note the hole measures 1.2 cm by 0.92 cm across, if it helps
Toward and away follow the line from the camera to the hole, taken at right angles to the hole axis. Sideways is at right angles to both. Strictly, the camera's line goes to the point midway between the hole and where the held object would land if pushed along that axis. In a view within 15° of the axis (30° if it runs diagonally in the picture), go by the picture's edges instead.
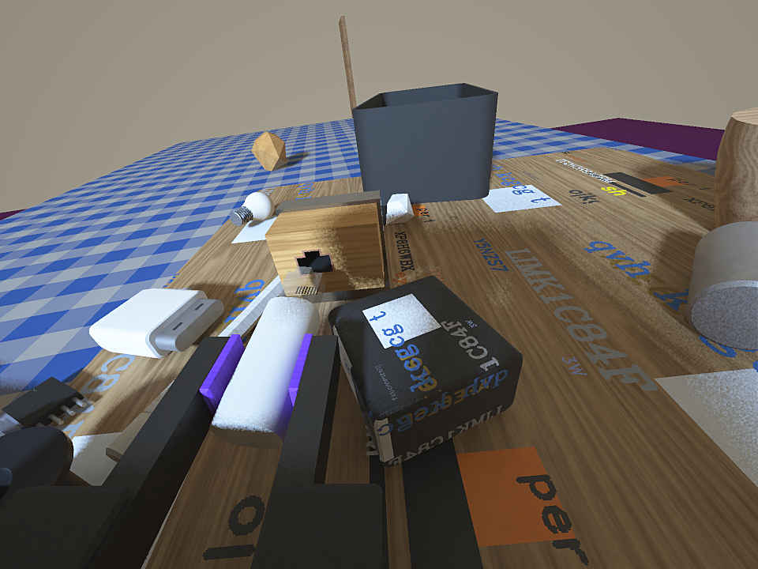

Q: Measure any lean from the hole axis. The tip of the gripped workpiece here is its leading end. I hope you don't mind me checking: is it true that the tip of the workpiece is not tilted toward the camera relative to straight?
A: No
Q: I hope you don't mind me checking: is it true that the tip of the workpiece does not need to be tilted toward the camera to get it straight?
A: Yes
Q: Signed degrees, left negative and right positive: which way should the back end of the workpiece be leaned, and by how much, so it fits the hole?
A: +2°
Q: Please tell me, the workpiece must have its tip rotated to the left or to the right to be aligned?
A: To the left.
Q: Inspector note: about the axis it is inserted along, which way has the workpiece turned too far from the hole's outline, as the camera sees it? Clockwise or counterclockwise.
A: clockwise
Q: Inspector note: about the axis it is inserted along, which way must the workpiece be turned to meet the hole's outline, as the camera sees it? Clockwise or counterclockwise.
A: counterclockwise
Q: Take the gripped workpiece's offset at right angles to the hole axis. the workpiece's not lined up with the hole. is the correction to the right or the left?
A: to the right
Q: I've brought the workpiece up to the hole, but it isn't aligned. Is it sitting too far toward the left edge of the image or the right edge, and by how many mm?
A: The left edge, 1 mm
